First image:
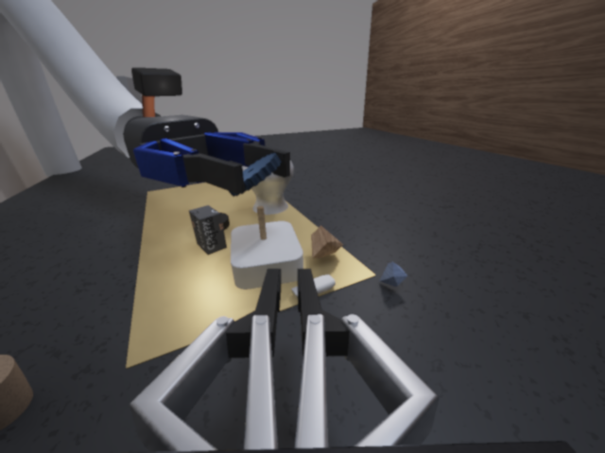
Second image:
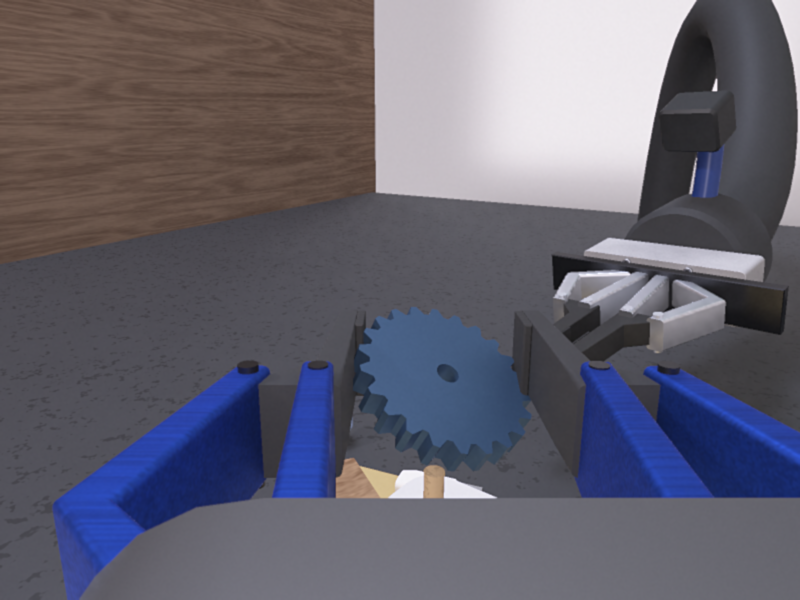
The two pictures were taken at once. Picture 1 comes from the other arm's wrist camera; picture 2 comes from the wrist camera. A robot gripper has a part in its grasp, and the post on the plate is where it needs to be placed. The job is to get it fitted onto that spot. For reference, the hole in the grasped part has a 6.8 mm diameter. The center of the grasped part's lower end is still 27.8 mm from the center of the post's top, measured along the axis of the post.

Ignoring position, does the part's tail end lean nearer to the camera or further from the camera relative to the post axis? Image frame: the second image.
nearer
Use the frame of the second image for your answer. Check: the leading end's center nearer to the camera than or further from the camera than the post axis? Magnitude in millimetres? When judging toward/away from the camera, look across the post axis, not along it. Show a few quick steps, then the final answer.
The second image: leading end at (436, 391), post at (434, 471)
The first image: leading end at (256, 178), post at (260, 207)
Let g be the gap along the axis, d the offset away from the second image's camera, and s the offset to the right in the second image
s ≈ 0.2 mm
In the second image it looks 22.5 mm out along the axis: 0.83 g + 0.55 d = 22.5
In the first image it looks 25.9 mm out along the axis: 0.92 g - 0.31 d - 0.22 s = 25.9
Solving: g = 27.8 mm, d = -1.1 mm
Answer: nearer, 1.1 mm
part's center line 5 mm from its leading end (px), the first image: (252, 173)
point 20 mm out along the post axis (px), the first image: (258, 186)
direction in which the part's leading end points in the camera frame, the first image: [0.53, 0.74, 0.42]
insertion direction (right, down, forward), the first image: [0.03, 0.88, 0.47]
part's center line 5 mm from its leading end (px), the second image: (443, 380)
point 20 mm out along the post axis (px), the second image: (435, 412)
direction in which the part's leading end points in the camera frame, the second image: [-0.35, 0.71, 0.60]
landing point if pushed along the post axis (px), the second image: (434, 473)
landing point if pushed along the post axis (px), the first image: (259, 207)
